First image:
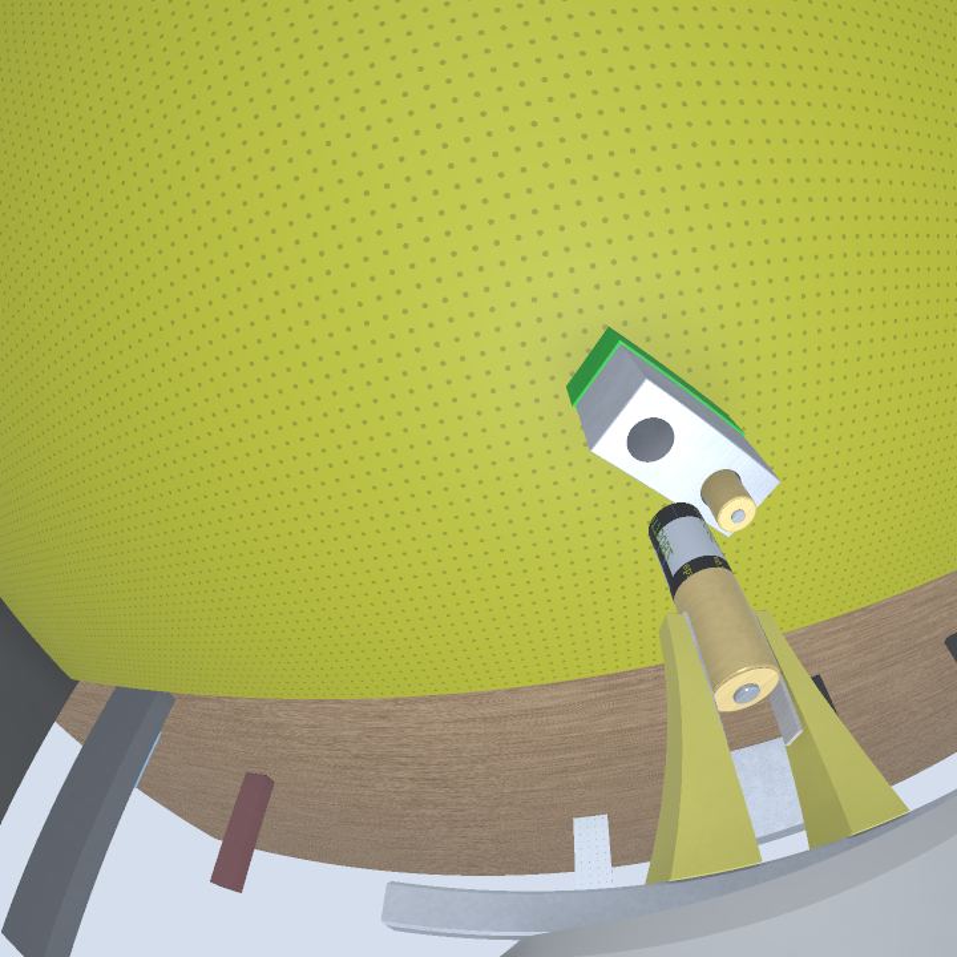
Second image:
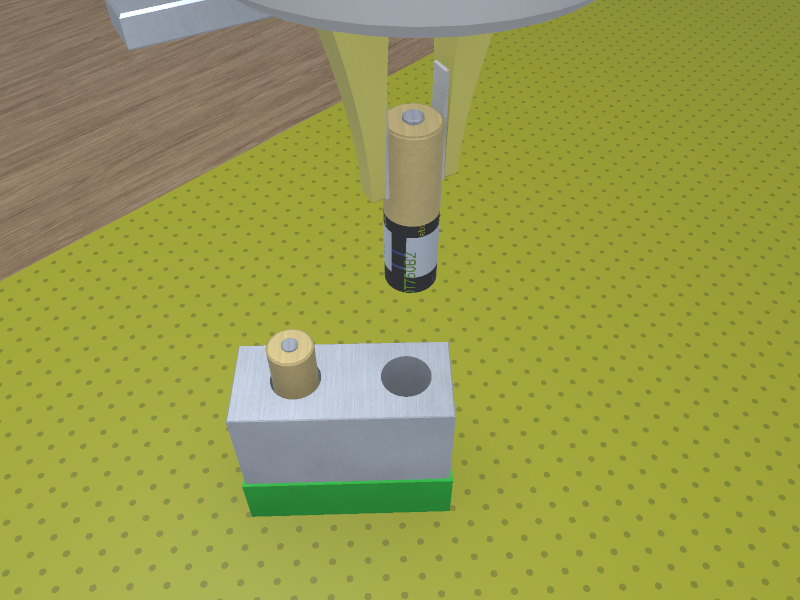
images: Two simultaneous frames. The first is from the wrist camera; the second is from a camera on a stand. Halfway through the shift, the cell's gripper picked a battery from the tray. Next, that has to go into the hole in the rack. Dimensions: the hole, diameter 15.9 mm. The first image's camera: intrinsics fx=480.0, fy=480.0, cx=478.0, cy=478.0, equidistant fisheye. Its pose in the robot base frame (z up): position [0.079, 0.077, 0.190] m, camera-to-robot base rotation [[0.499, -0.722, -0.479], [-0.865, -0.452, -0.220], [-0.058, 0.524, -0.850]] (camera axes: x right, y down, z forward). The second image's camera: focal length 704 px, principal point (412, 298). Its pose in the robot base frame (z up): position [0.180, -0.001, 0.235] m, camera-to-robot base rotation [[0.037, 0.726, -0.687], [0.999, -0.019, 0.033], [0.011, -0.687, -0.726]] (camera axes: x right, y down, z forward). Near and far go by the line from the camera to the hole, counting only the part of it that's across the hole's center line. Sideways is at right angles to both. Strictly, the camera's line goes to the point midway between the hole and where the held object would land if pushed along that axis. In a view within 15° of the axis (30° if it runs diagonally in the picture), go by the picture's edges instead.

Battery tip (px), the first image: (675, 525)
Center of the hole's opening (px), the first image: (650, 440)
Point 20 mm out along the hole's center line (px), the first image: (668, 473)
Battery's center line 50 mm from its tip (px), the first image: (745, 690)
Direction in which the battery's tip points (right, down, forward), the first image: [0.05, -0.51, 0.86]
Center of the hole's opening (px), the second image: (406, 375)
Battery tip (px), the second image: (410, 275)
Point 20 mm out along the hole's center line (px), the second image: (406, 334)
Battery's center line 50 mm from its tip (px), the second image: (413, 119)
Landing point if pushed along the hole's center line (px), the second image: (409, 364)
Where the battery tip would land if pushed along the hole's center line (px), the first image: (639, 448)
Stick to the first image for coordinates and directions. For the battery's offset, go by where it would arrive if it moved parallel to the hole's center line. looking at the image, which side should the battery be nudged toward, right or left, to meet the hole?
right
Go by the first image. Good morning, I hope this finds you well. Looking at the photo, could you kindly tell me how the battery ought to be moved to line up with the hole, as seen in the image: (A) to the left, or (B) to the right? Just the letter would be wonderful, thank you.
B
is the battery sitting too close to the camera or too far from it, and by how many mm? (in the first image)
too far from the camera, 1 mm
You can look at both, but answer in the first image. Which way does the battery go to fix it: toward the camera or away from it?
Toward the camera, 1 mm.
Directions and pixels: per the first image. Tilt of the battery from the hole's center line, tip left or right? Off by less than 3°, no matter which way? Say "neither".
neither
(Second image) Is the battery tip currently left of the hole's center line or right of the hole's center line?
Right
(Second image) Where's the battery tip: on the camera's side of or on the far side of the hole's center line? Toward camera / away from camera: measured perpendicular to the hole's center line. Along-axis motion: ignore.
Far side
